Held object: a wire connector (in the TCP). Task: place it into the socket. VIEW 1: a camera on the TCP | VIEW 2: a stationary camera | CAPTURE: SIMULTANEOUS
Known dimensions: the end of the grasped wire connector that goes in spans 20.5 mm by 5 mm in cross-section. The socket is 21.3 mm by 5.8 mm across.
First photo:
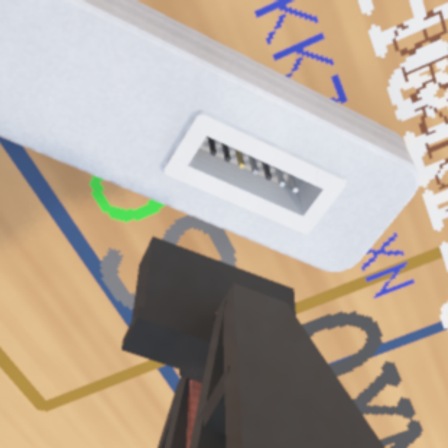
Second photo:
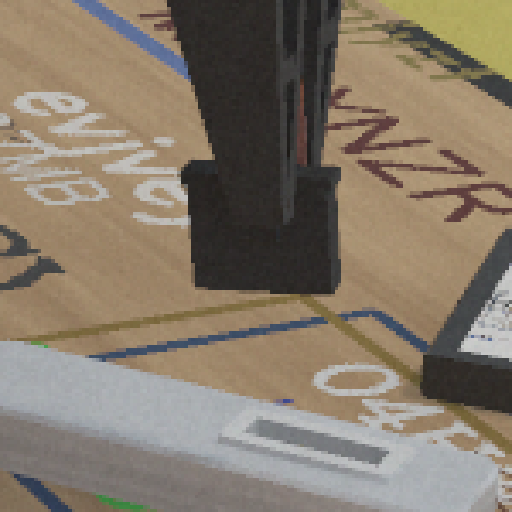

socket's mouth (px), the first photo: [257, 177]
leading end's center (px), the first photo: [217, 275]
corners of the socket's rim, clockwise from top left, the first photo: [206, 135], [323, 189], [303, 216], [187, 165]
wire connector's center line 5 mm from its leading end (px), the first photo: [216, 298]
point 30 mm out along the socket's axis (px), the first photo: [289, 306]
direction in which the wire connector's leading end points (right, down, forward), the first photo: [0.02, -0.66, 0.75]
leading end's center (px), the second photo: [268, 286]
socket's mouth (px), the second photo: [317, 441]
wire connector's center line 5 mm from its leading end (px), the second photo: [265, 254]
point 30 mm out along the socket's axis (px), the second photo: [333, 253]
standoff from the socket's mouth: 24.1 mm
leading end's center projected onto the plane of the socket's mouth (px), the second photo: [256, 437]
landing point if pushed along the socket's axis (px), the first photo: [199, 175]

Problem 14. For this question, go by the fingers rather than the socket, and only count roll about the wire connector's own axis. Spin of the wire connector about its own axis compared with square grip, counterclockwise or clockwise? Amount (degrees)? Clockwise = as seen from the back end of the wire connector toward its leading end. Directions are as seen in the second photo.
0.0 degrees

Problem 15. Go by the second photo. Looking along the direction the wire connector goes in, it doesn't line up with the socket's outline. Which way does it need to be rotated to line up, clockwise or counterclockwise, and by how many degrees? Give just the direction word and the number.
clockwise 6.5

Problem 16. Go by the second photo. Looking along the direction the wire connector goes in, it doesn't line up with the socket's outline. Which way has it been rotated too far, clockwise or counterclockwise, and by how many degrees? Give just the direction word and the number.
counterclockwise 6.5

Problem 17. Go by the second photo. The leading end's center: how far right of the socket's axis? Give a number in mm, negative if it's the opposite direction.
-8.9

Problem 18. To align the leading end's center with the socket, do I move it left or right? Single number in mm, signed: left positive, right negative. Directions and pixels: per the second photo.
-8.9

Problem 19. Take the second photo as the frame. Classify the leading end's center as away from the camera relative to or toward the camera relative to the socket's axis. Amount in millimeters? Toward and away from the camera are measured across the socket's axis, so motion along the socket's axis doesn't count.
toward, 0.3 mm

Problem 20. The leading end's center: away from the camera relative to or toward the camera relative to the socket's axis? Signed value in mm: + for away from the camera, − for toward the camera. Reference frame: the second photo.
-0.3

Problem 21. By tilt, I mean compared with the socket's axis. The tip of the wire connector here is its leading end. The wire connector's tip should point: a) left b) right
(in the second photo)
a

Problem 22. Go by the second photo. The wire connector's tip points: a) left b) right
b

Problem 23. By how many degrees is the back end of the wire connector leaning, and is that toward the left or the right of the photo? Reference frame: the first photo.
6.6°, toward the left.
